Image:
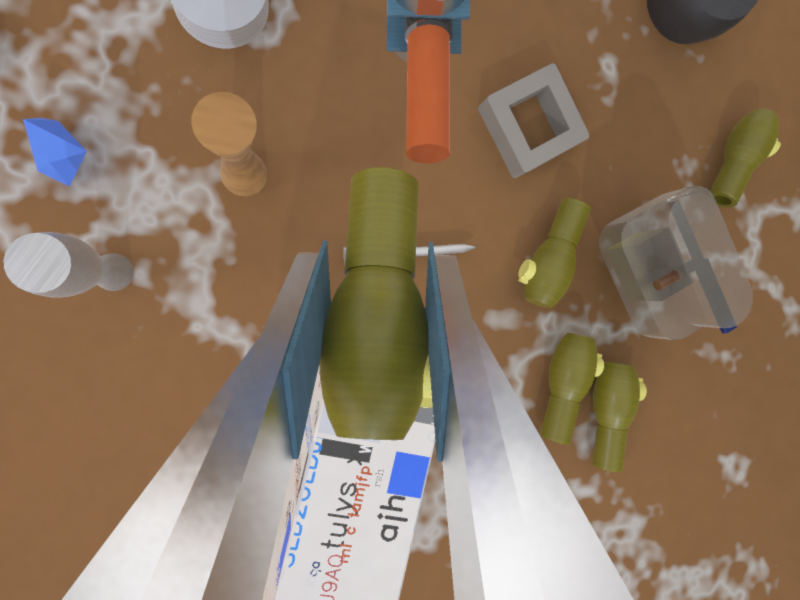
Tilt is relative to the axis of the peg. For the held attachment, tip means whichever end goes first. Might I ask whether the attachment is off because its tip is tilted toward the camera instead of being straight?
No

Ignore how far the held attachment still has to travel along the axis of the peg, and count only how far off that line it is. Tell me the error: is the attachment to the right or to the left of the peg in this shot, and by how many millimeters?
To the left, 8.3 millimeters

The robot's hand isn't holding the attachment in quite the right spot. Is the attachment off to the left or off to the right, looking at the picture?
It's off to the left.

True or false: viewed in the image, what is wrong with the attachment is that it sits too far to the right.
False

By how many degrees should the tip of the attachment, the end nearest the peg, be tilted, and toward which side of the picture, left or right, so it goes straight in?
2° to the left

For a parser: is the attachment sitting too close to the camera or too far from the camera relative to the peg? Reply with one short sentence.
It is too far from the camera.

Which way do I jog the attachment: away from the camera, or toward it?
toward

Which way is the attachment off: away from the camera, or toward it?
away
